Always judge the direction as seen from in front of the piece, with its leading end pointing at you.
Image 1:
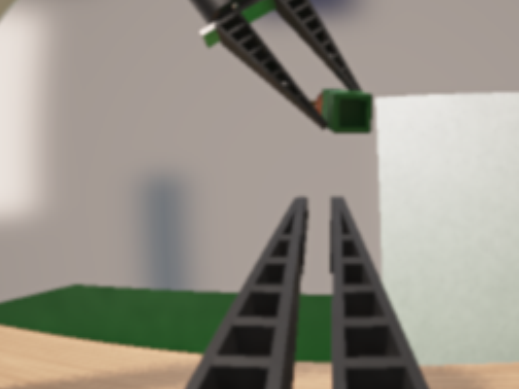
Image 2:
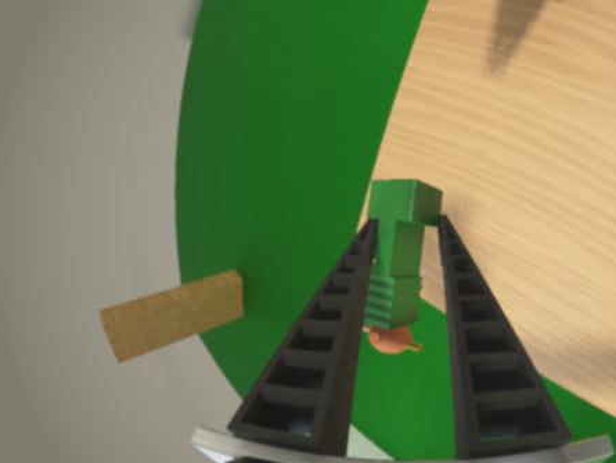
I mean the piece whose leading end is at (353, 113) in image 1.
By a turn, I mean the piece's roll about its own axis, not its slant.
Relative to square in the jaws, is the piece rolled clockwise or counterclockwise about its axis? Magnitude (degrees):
clockwise, 31.6°
